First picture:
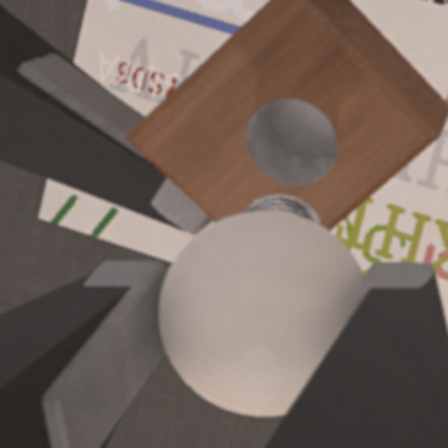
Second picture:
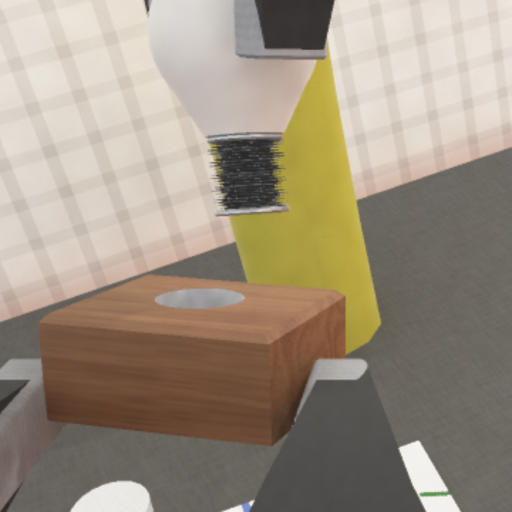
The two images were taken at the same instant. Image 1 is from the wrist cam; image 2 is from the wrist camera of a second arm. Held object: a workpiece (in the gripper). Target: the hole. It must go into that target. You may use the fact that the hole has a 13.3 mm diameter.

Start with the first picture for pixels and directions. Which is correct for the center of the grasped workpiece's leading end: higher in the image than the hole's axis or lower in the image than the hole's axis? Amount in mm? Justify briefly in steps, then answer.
Leading end at [280, 231], hole at [292, 142]
Gap along the axis ≈ 12.2 mm
Pushed straight in, it lands at [300, 200]
Its miss has a component of 58.6 px down in the image
Scale that way ≈ 6.43 px/mm
Offset = 58.6 / 6.43 = 9.1 mm
Answer: Lower, 9.1 mm
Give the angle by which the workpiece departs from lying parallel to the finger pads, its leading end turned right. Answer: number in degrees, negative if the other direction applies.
-10
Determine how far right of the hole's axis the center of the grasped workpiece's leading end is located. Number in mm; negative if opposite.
0.2
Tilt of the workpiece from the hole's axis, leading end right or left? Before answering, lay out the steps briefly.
Leading end at [280, 231]
30 mm back along its center line: [265, 324]
If it were straight, that would be at [223, 324]
The difference has a component of 41.4 px right
At about 8.26 px/mm, that's 41.4 / 8.26 = 5.0 mm
Its back end leans asin(5.0 / 30) = 10° that way, so its leading end points left
Answer: Left
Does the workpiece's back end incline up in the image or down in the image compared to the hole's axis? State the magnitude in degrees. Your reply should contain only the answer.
0 degrees
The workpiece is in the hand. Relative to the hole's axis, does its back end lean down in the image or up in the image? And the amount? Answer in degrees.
0 degrees
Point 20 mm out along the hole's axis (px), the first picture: [258, 189]
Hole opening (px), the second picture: [199, 298]
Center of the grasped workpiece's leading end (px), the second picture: [252, 214]
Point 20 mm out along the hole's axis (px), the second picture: [194, 166]
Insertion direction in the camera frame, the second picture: [-0.03, 0.96, 0.28]
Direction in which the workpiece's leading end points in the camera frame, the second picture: [0.07, 0.99, 0.15]
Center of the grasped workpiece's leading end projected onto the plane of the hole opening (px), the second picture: [254, 291]
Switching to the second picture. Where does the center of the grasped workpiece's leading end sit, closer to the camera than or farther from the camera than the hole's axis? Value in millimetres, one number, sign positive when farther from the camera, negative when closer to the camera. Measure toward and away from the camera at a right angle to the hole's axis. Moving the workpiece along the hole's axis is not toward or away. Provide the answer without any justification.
3.8
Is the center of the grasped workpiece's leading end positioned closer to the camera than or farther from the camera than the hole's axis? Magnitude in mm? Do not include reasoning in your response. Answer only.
Farther, 3.8 mm
